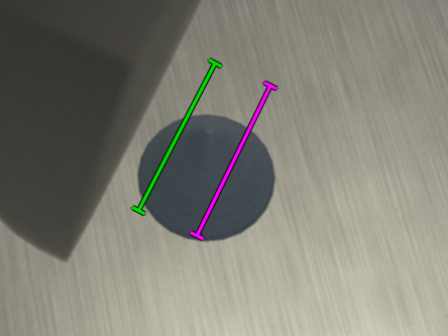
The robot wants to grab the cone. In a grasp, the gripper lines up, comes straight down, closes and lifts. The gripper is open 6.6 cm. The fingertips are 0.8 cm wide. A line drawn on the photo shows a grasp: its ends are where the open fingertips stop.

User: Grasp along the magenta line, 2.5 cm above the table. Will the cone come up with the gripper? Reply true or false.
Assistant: false
